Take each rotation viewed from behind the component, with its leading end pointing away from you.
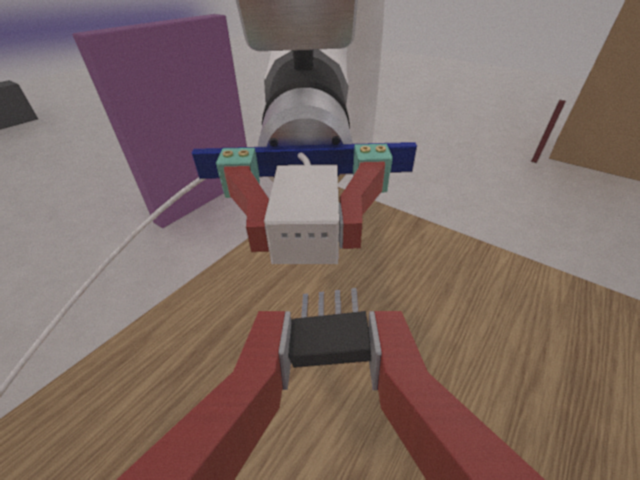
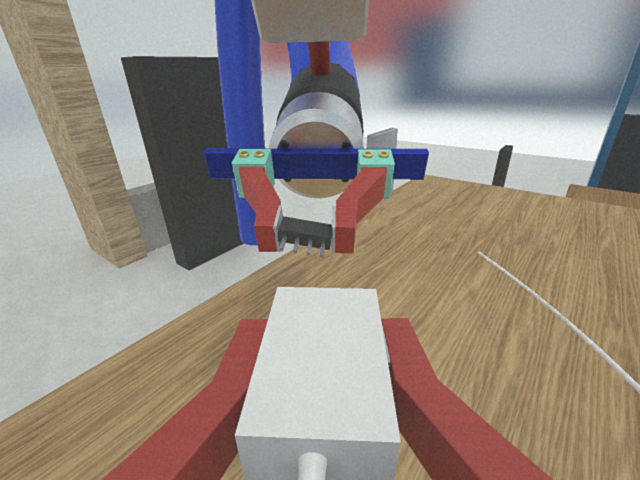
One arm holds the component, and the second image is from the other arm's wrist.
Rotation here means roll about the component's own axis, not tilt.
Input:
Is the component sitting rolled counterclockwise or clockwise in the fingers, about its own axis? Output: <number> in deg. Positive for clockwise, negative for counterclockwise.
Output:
-10
